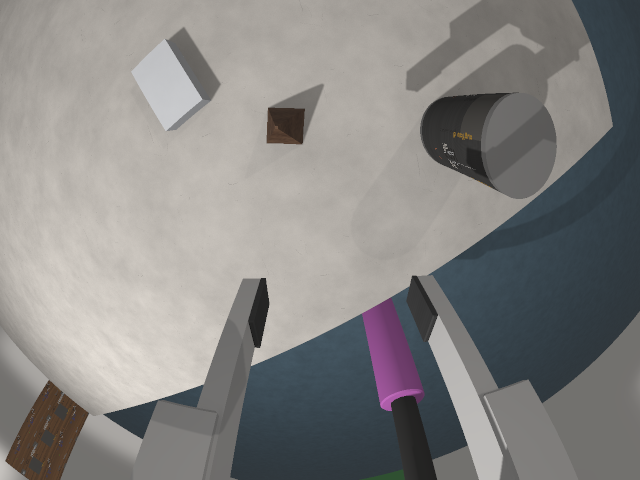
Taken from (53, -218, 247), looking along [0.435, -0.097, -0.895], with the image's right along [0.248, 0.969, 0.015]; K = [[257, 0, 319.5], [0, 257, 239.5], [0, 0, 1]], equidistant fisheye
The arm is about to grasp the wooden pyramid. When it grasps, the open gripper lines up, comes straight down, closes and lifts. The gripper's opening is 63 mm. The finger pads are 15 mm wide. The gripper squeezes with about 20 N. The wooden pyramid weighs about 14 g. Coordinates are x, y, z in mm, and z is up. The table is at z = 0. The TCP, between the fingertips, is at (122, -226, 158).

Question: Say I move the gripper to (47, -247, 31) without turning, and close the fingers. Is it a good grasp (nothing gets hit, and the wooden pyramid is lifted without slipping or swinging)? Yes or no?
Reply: Yes

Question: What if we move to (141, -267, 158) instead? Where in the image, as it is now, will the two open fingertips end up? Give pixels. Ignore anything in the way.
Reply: (209, 331) and (328, 335)

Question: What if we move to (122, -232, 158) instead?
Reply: (255, 293) and (395, 291)

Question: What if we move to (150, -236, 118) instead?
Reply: (277, 289) and (376, 287)

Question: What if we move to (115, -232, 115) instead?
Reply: (264, 237) and (373, 236)
